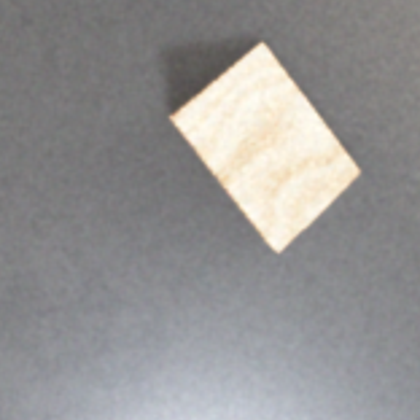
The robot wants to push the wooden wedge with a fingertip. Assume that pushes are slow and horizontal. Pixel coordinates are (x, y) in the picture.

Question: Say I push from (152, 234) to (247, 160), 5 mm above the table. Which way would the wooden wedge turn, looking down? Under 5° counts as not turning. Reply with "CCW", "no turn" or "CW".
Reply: no turn
